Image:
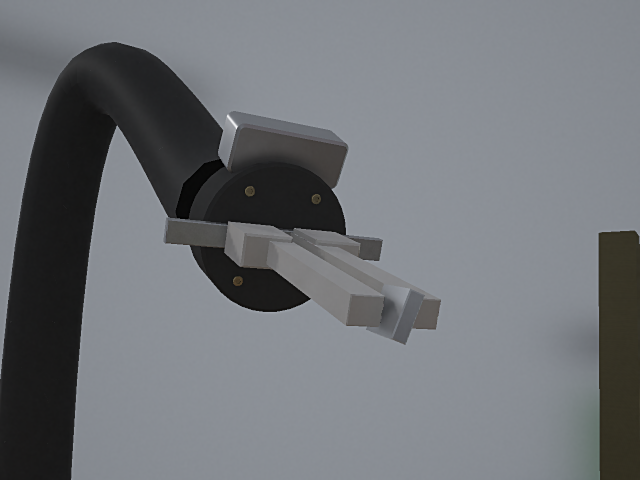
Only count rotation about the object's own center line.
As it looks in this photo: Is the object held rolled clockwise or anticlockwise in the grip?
Clockwise
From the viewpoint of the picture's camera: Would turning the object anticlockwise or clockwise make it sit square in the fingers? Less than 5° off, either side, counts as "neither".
Anticlockwise
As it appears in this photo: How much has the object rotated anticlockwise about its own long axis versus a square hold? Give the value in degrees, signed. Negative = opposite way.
-18
